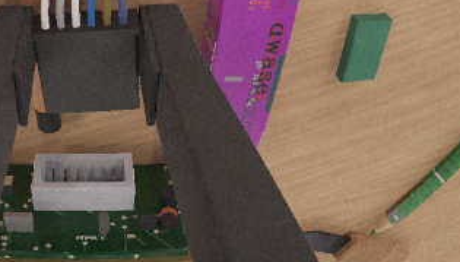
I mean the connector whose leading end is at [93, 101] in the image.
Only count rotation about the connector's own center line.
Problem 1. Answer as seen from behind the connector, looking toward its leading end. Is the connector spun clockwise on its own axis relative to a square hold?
Yes
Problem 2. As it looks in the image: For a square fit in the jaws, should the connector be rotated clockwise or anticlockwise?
Anticlockwise
